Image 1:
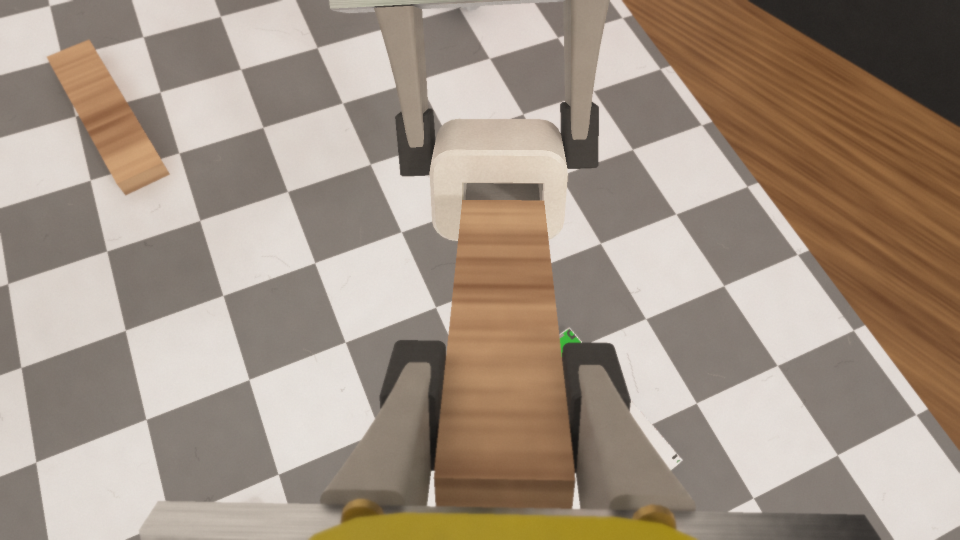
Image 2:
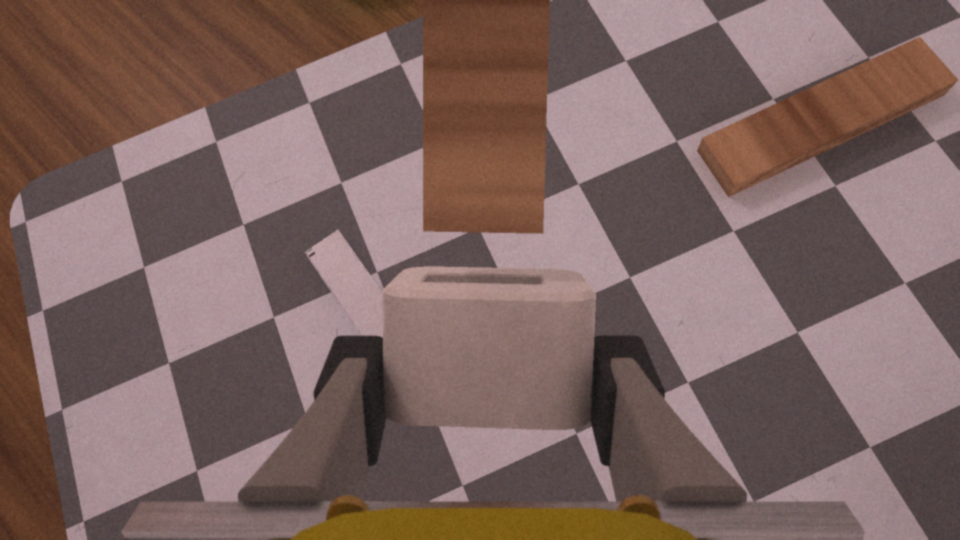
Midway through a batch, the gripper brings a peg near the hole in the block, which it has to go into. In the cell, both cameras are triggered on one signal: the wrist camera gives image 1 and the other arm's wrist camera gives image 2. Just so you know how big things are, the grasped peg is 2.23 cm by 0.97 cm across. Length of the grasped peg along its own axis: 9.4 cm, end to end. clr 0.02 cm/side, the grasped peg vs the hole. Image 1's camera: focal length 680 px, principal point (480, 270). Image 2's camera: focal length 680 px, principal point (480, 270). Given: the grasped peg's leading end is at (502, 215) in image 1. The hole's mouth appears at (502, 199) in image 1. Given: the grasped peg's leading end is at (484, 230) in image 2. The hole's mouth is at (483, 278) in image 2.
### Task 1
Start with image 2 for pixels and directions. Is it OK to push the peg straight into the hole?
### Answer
Yes. It's lined up and straight, so guide it straight in.

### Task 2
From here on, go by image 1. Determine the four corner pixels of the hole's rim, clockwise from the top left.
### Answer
(463, 183), (543, 184), (541, 215), (463, 214)

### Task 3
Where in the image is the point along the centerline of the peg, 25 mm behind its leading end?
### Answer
(503, 265)

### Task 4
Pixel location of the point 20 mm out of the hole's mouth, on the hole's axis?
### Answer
(503, 235)

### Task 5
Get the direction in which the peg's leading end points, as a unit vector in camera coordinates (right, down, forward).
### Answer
[0.03, -0.55, 0.83]

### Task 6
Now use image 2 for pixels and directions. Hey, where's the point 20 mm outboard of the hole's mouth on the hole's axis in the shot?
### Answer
(484, 174)

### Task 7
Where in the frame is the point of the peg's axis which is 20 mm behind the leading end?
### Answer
(485, 123)

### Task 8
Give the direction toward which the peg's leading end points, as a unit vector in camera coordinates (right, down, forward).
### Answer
[-0.01, 0.99, 0.16]

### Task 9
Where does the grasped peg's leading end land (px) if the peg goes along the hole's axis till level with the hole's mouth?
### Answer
(483, 278)

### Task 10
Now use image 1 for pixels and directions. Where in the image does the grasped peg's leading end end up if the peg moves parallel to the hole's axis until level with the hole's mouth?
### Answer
(502, 199)
